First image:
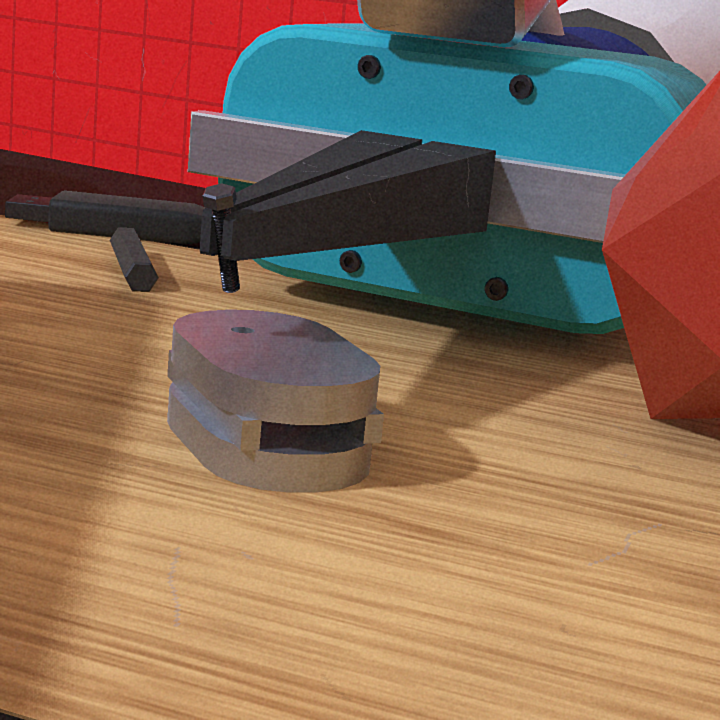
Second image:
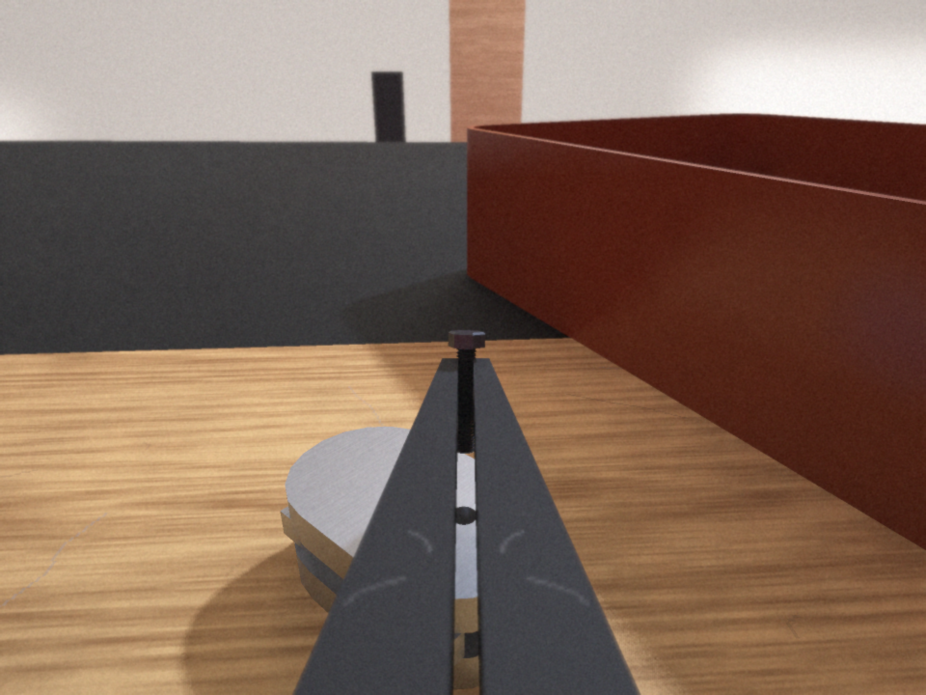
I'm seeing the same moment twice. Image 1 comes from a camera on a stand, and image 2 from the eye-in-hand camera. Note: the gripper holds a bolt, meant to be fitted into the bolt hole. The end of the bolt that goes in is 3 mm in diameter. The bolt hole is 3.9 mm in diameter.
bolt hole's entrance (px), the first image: x=242, y=330
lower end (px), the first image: x=231, y=288
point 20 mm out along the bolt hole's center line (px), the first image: x=251, y=210
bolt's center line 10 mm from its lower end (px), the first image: x=224, y=233
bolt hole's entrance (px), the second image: x=463, y=515
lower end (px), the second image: x=464, y=451
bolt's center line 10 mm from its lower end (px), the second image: x=465, y=383
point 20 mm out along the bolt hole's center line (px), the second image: x=463, y=394
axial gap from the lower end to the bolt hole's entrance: 7.8 mm
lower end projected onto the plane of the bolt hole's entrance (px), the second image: x=464, y=493
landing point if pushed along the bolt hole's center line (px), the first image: x=227, y=335
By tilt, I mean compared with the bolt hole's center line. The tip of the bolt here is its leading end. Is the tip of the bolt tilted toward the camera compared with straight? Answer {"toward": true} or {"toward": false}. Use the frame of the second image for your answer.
{"toward": true}
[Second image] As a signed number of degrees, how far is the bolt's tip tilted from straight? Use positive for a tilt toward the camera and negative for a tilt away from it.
+19°
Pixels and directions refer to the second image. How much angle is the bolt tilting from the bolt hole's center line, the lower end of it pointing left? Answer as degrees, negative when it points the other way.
+1
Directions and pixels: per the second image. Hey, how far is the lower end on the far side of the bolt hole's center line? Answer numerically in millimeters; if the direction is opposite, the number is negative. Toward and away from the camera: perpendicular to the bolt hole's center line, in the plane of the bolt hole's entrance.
+4.8
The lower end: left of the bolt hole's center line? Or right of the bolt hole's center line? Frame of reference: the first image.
left
